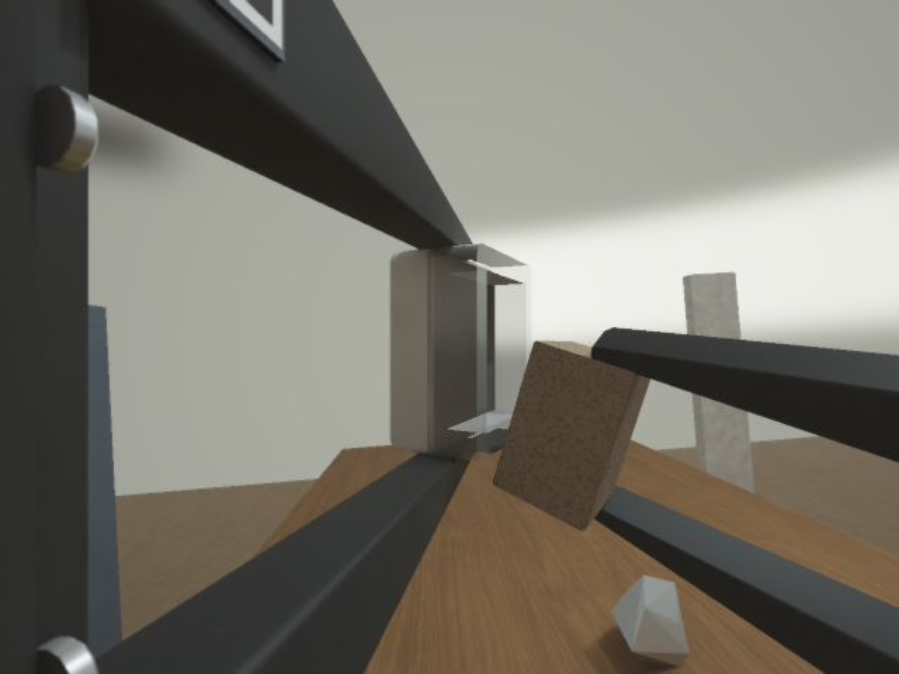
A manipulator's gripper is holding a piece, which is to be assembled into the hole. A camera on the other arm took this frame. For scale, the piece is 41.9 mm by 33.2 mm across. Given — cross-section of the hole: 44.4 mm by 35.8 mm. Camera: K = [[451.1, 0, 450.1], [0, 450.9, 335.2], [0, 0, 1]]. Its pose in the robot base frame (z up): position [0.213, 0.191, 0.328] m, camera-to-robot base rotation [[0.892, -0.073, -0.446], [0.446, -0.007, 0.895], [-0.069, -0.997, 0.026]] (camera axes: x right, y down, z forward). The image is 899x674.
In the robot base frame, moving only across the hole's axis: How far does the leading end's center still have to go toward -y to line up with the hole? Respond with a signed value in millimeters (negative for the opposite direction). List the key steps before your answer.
Move toward the bottom of the picture ≈ -16.8 mm, along [-0.07, -0.10, -0.99]
Move further from the camera ≈ -3.0 mm, along [-0.01, 0.99, -0.10]
y: -16.8 × -0.1 + -3.0 × 0.99 = -1.3 mm
So: 1.3
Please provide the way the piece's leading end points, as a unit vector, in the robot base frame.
[-0.93, 0.08, 0.36]
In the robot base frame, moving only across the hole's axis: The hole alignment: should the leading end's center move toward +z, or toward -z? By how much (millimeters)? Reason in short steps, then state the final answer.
Move toward the bottom of the picture ≈ -16.8 mm, along [-0.07, -0.10, -0.99]
Move further from the camera ≈ -3.0 mm, along [-0.01, 0.99, -0.10]
z: -16.8 × -0.99 + -3.0 × -0.1 = 16.9 mm
So: 16.9 mm +z
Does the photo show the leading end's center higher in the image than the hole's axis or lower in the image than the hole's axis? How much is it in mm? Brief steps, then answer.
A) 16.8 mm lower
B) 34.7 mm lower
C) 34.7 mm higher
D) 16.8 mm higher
Leading end at (533, 406), hole at (508, 349)
Gap along the axis ≈ 7.5 mm
Pushed straight in, it lands at (510, 404)
Its miss has a component of 54.6 px toward the bottom of the picture
Scale that way ≈ 3.25 px/mm
Offset = 54.6 / 3.25 = 16.8 mm
So: A
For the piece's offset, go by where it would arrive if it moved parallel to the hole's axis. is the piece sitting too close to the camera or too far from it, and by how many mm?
too far from the camera, 3.0 mm
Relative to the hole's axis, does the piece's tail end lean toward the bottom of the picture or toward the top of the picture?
down
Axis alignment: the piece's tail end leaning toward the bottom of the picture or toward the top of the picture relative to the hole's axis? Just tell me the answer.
down
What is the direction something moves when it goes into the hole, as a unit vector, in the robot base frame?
[-1.00, 0.00, 0.07]
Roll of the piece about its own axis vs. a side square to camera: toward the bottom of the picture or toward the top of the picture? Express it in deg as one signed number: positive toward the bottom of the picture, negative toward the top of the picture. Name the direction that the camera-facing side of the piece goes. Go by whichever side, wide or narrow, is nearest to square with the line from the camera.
14
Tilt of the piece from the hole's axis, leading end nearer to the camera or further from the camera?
further
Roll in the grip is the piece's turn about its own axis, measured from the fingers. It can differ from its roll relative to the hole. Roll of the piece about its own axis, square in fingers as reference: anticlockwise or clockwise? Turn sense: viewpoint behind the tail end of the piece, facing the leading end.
clockwise
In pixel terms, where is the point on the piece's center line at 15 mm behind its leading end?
(581, 425)
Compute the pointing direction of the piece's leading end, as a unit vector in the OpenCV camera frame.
[-0.82, -0.29, 0.50]
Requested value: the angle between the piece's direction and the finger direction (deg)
0
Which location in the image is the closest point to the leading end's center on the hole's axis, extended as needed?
(532, 350)
